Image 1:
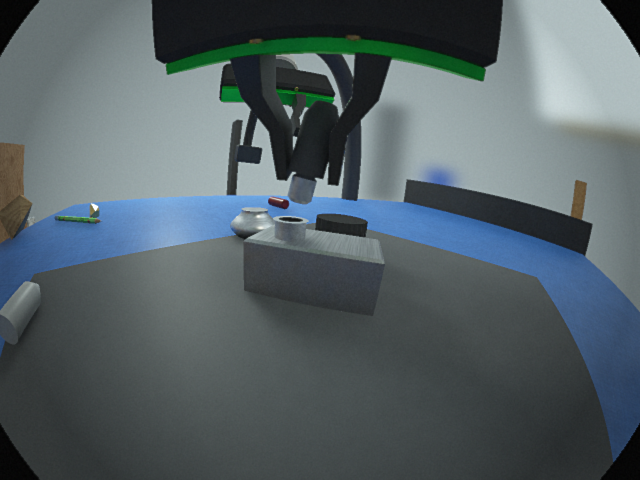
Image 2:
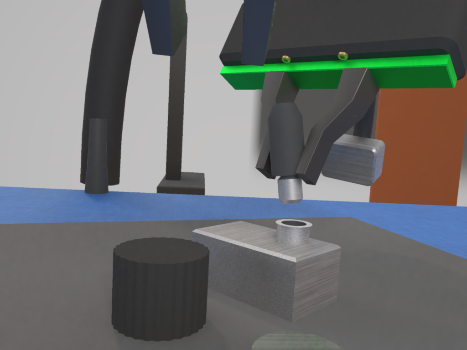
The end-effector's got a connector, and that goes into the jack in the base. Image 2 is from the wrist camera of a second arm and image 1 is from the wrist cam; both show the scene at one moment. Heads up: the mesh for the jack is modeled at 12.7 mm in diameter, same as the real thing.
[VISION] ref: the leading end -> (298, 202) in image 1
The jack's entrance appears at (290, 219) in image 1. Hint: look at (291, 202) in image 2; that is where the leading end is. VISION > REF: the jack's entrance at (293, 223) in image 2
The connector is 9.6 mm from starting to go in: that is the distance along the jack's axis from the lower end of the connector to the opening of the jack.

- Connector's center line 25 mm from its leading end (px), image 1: (311, 152)
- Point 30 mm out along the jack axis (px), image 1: (296, 160)
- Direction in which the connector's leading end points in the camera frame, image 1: [-0.27, 0.92, 0.29]
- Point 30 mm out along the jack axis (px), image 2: (298, 163)
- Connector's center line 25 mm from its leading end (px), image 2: (287, 153)
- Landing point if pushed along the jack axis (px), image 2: (289, 221)
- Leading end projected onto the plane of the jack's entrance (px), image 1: (296, 221)
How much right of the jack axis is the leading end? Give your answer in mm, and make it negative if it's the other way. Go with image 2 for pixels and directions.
-2.0
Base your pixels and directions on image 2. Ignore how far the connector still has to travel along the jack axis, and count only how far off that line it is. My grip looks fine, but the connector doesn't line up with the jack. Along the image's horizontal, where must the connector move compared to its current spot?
To the right of it.
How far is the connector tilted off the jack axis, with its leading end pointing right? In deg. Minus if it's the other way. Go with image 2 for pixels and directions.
8.1
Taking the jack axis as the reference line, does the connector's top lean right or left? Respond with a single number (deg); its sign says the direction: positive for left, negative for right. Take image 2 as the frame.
8.1
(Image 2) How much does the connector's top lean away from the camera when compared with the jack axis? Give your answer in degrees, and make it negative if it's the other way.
5.7
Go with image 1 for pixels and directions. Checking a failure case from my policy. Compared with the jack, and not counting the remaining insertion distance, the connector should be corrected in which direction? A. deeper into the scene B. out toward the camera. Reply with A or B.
A
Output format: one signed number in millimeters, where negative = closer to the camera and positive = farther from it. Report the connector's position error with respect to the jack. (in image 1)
-2.7
